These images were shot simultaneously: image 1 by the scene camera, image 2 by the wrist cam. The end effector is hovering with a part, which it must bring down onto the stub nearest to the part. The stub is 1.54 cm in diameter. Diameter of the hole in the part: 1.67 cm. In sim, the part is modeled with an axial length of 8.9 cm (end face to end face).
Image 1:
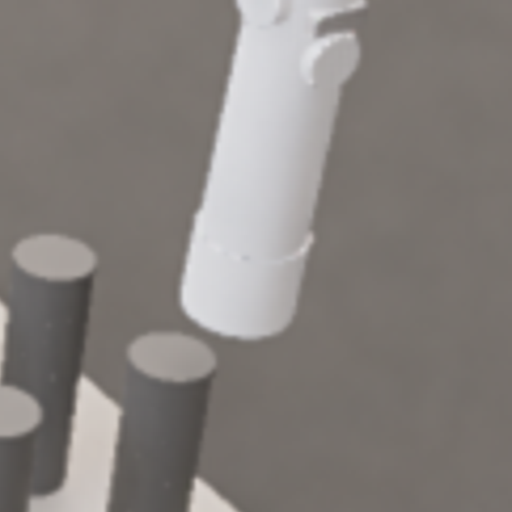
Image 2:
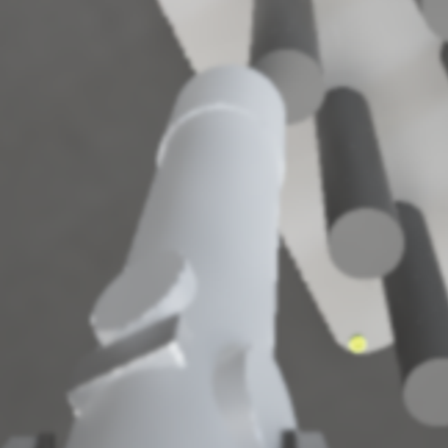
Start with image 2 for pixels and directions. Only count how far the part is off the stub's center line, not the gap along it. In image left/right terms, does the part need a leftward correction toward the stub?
No
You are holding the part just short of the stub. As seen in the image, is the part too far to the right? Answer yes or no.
No
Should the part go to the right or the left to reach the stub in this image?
The right
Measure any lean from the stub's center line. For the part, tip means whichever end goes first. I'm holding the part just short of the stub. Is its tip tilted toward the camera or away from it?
Away from the camera.
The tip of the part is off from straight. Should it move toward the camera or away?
toward
